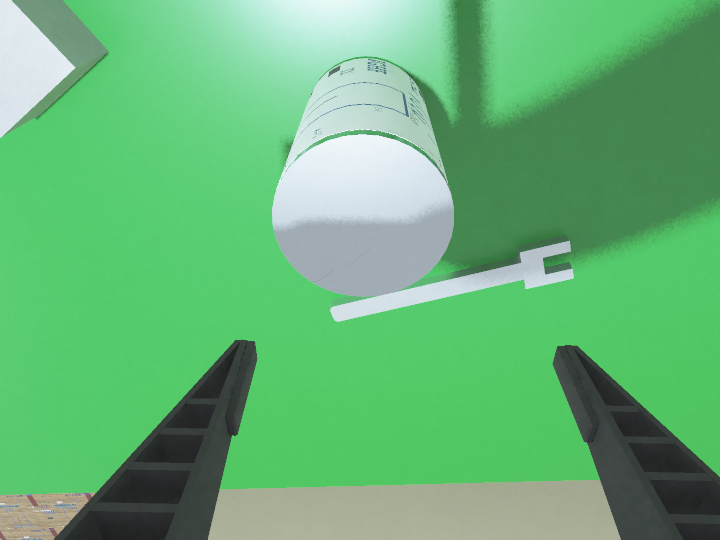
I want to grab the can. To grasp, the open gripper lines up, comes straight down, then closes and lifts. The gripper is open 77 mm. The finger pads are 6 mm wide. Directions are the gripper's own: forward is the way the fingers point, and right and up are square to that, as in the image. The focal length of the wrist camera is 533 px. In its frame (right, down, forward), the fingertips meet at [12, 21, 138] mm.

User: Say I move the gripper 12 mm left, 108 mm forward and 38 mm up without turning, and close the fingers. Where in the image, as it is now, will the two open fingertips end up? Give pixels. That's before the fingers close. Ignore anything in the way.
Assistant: [267, 91] and [465, 93]

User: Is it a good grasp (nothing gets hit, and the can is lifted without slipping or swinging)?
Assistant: No.
